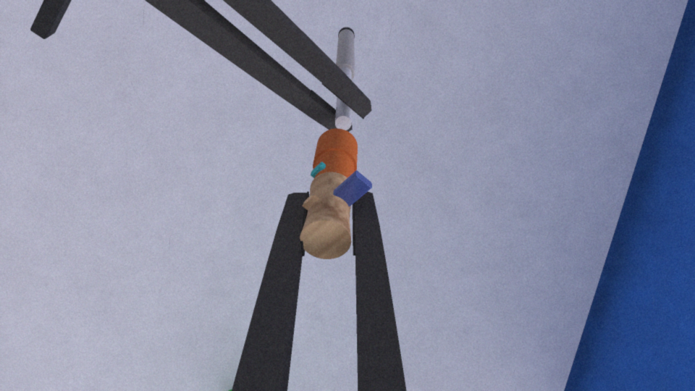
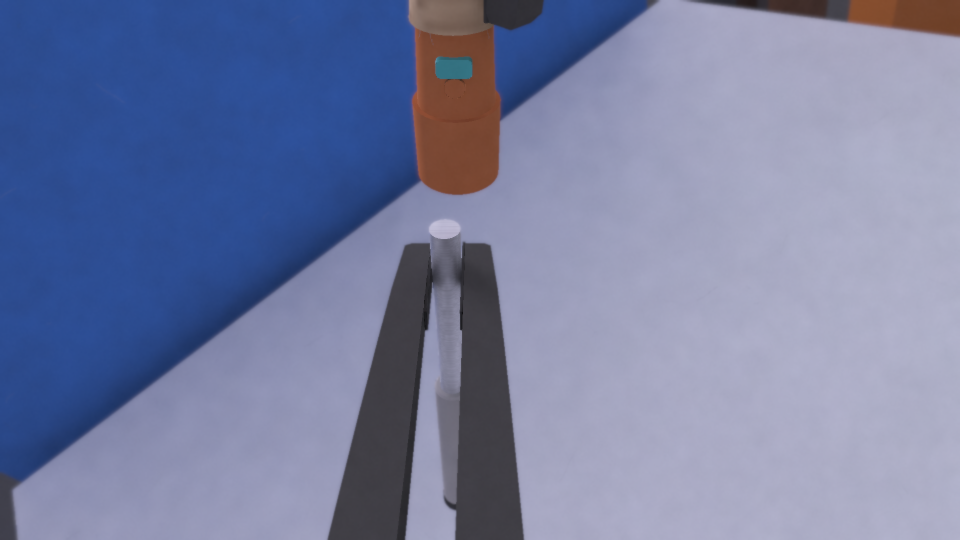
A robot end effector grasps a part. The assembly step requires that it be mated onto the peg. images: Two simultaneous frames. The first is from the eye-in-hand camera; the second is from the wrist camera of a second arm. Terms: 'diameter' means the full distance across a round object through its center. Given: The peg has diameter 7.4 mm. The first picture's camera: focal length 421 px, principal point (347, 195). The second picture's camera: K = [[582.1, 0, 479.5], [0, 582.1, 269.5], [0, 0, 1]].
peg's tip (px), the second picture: (444, 228)
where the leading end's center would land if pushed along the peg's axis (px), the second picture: (460, 228)
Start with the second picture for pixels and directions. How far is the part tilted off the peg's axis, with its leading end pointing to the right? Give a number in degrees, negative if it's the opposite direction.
0
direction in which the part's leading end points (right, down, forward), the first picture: [0.04, -0.58, 0.81]
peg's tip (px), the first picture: (343, 123)
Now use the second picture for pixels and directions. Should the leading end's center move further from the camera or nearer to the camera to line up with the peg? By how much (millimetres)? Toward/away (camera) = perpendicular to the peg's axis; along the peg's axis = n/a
0.1 mm nearer
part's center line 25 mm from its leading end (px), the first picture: (333, 178)
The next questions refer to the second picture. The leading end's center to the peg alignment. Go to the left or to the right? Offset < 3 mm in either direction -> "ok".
left
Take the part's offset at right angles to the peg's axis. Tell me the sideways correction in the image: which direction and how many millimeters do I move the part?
Left, 3.6 mm
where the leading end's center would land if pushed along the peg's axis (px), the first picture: (338, 129)
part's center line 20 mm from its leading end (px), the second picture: (456, 84)
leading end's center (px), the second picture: (458, 171)
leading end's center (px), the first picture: (337, 146)
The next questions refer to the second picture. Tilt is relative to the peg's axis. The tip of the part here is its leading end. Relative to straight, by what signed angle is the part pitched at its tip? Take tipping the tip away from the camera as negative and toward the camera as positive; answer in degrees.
-3°
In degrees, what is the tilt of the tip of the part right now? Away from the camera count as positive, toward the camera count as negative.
+3°
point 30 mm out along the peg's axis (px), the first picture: (342, 159)
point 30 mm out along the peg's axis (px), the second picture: (438, 109)
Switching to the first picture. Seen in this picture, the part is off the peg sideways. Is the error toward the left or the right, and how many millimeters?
Toward the left, 2.1 mm
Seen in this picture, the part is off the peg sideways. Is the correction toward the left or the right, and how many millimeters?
Toward the right, 2.1 mm
